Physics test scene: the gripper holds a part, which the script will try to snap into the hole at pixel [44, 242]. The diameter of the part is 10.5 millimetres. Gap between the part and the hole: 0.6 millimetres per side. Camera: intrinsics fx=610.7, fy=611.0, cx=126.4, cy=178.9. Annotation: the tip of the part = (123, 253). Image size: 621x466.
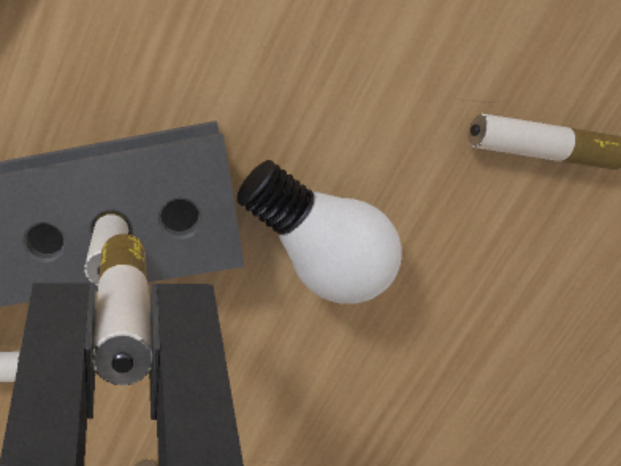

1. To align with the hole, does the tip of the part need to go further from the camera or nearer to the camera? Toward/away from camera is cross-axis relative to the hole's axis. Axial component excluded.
further

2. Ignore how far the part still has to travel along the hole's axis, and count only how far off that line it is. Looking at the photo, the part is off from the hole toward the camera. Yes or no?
Yes

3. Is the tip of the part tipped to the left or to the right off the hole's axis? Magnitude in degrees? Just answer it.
left, 2 degrees
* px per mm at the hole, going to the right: 3.3
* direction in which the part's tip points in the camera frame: [0.00, -0.30, 0.95]
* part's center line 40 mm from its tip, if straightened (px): (112, 347)
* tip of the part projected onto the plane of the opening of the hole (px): (129, 200)
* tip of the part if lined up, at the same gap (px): (18, 302)
